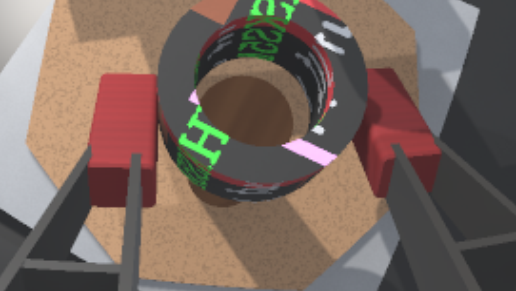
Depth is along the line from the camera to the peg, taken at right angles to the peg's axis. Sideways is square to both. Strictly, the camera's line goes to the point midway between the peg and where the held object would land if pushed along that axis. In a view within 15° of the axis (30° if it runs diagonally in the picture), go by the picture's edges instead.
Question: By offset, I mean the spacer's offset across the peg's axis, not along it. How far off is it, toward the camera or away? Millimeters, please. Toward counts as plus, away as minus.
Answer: -0.6 mm
